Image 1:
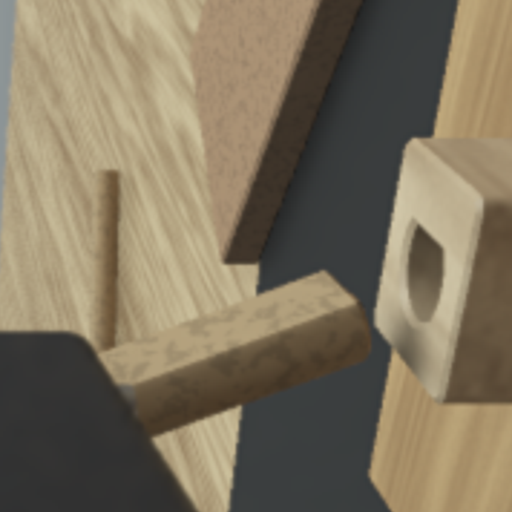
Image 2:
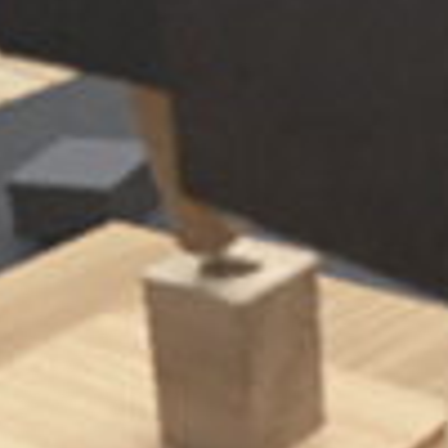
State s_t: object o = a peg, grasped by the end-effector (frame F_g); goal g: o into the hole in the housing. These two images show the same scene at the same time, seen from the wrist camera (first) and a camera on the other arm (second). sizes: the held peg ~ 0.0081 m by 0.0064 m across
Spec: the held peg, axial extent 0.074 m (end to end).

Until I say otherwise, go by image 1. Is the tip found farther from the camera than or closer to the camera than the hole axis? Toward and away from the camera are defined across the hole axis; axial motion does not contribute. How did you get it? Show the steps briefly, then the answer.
Image 1: tip at (350, 310), hole at (420, 268)
Image 2: tip at (209, 236), hole at (230, 264)
Let g be the gap along the axis, d the offset away from image 1's camera, and s the offset downward in image 1
s ≈ 3.2 mm
In image 1 it looks 4.9 mm out along the axis: 0.94 g + 0.35 d = 4.9
In image 2 it looks -2.1 mm across the axis (right is positive): -0.94 d - 0.34 s = -2.1
Solving: g = 4.8 mm, d = 1.1 mm
=> farther

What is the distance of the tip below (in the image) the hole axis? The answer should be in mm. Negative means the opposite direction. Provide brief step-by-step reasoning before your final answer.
Tip at (350, 310), hole at (420, 268)
Gap along the axis ≈ 4.9 mm
Pushed straight in, it lands at (413, 310)
Its miss has a component of 42.3 px down in the image
Scale that way ≈ 13.13 px/mm
Offset = 42.3 / 13.13 = 3.2 mm
=> 3.2

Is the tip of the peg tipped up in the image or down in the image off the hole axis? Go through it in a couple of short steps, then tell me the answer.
Tip at (350, 310)
10 mm back along its center line: (226, 355)
If it were straight, that would be at (221, 310)
The difference has a component of 45.4 px down in the image
At about 12.95 px/mm, that's 45.4 / 12.95 = 3.5 mm
Its rear end leans asin(3.5 / 10) = 20° that way, so its tip points up in the image
=> up
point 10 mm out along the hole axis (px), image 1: (290, 268)
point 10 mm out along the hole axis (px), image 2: (223, 187)
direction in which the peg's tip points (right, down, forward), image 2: [0.11, 0.66, 0.74]
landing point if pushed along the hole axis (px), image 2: (213, 273)

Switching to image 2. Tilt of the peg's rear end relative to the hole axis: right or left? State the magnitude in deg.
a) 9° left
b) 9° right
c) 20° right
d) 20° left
a

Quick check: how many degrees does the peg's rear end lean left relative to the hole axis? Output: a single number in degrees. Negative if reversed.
9
